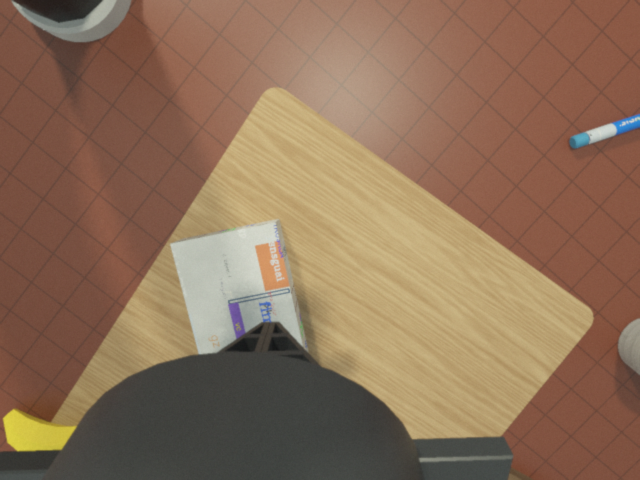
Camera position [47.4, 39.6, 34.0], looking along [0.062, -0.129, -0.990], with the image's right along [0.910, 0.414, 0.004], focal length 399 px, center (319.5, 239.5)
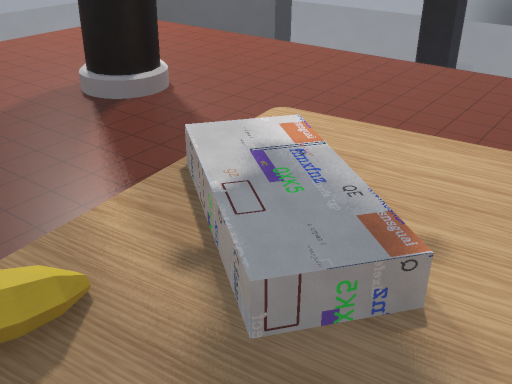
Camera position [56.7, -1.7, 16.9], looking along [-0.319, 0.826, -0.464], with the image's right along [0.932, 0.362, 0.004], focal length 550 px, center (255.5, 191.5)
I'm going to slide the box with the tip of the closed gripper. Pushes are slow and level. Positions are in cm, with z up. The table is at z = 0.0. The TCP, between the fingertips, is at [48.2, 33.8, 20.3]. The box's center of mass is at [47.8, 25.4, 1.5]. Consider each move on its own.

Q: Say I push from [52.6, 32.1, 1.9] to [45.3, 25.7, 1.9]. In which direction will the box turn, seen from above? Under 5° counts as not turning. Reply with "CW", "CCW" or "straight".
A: CCW

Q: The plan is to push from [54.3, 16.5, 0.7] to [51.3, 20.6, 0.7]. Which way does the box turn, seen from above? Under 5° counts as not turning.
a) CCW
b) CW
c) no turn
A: c

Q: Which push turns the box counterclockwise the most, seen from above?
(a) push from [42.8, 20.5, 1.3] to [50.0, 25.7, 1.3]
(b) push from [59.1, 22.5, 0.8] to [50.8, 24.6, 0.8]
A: (a)

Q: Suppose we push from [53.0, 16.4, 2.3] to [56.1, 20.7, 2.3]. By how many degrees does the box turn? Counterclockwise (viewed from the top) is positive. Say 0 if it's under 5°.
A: 12

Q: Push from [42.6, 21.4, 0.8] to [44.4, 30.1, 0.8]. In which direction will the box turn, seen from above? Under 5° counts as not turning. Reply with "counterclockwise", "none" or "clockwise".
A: clockwise

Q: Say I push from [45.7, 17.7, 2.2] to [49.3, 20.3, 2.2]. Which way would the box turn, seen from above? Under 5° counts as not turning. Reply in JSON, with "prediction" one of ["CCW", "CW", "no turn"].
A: {"prediction": "CCW"}

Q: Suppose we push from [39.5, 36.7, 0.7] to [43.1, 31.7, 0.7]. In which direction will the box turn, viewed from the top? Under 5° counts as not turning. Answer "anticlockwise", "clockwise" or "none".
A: none

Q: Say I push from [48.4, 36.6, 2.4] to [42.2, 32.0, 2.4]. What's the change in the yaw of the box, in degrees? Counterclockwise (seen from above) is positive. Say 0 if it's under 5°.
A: 24

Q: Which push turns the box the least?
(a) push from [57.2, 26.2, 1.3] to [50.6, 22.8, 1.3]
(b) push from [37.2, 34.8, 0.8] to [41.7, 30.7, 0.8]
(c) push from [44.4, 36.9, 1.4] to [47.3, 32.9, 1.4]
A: (b)
